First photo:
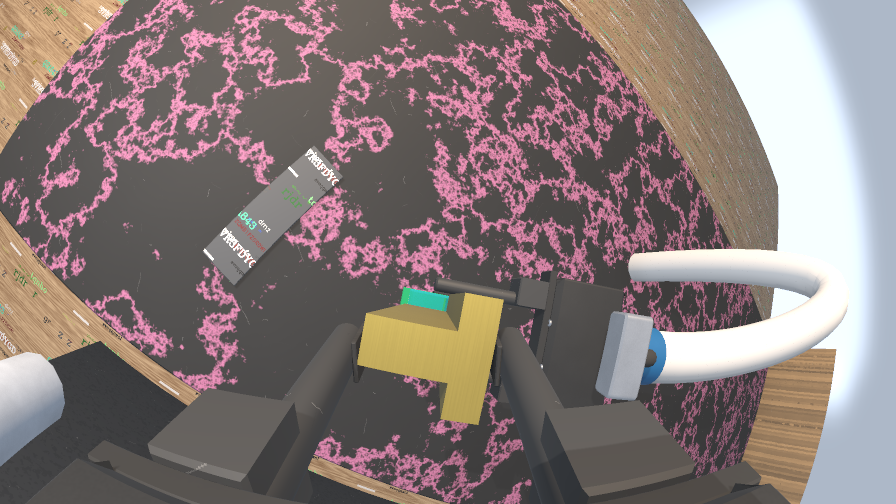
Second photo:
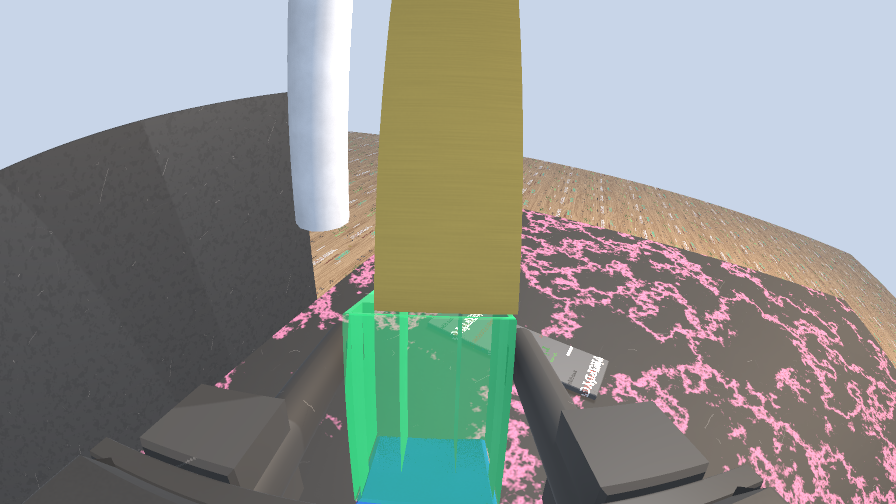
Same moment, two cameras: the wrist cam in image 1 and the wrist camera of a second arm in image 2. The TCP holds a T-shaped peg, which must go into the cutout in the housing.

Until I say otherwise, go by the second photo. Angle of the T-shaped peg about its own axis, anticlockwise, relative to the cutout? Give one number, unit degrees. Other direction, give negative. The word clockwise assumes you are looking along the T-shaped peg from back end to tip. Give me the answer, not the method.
0
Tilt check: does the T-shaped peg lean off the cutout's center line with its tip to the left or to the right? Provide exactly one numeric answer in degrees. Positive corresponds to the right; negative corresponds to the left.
0
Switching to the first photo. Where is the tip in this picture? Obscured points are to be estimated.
(431, 321)
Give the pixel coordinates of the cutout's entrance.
(431, 327)
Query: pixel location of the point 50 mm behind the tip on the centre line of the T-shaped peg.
(430, 327)
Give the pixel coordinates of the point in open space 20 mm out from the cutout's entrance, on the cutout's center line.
(430, 330)
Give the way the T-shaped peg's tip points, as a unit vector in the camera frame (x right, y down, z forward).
[-0.03, 0.12, 0.99]
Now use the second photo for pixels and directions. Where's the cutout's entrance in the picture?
(431, 301)
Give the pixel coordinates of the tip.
(445, 300)
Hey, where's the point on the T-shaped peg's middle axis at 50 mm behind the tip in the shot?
(450, 149)
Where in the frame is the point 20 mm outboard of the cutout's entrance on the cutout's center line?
(433, 240)
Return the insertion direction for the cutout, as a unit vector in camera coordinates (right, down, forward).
[-0.03, 1.00, 0.04]
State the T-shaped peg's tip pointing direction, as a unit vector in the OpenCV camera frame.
[-0.03, 1.00, 0.04]
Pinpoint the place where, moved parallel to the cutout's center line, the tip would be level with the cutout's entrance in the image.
(445, 301)
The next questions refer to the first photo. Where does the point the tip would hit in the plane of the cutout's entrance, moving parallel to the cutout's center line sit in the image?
(431, 321)
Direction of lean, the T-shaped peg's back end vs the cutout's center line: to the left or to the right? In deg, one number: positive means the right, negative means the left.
0
